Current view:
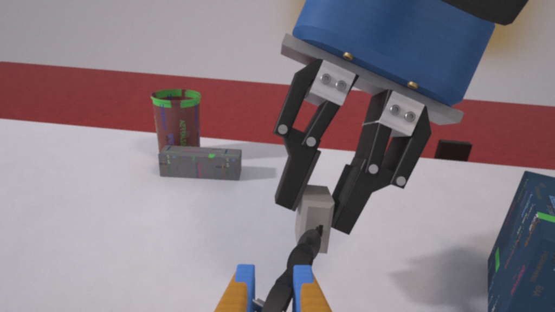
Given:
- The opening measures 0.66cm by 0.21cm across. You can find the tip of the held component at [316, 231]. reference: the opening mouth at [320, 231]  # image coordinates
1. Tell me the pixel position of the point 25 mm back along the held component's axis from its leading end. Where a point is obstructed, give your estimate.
[303, 255]
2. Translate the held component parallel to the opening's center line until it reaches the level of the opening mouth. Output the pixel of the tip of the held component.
[316, 230]
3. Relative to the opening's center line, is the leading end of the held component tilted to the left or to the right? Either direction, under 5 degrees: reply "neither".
Right
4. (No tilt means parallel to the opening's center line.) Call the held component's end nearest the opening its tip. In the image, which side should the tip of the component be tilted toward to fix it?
Left
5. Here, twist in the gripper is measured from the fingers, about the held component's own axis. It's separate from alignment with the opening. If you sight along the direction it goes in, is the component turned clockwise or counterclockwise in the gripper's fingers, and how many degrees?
Clockwise, 19 degrees
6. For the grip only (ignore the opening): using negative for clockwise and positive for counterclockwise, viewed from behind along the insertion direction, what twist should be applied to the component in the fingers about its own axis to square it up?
19°
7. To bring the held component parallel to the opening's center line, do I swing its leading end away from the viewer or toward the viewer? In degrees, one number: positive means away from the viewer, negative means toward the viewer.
-7
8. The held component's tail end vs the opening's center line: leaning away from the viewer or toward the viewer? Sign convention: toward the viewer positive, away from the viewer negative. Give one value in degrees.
+7
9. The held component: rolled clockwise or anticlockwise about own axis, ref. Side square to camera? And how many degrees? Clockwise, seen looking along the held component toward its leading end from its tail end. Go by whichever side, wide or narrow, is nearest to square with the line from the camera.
5 degrees anticlockwise
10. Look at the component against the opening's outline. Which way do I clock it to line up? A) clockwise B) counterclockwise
B
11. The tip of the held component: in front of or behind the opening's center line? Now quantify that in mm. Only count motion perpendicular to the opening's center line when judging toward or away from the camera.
0.7 mm in front
